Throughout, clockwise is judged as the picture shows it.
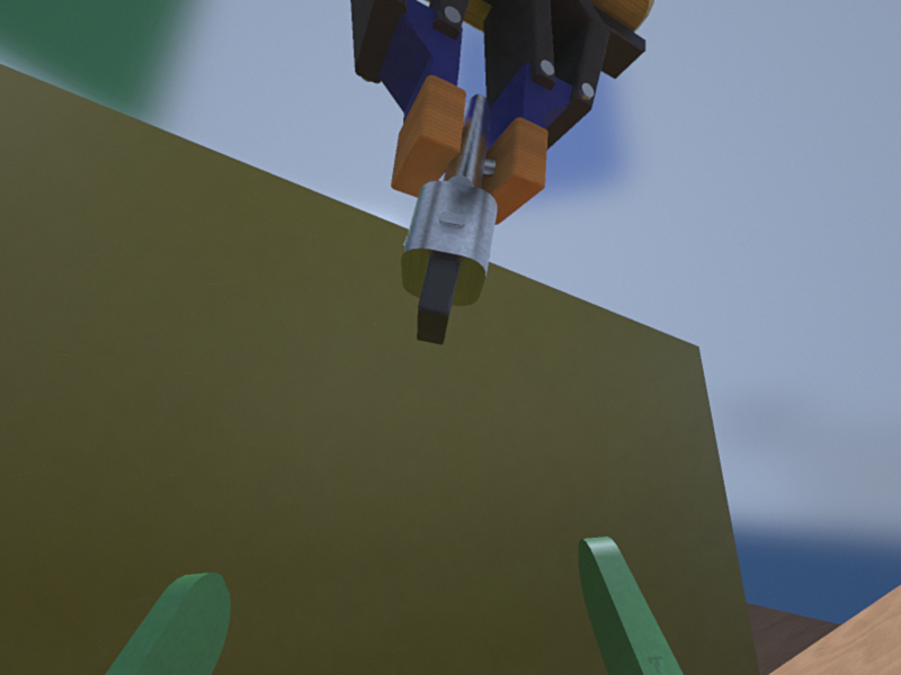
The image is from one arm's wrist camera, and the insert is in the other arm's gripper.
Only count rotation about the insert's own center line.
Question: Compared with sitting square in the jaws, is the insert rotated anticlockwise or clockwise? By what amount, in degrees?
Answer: anticlockwise, 21°
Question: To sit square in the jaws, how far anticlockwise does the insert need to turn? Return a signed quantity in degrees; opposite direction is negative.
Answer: -21
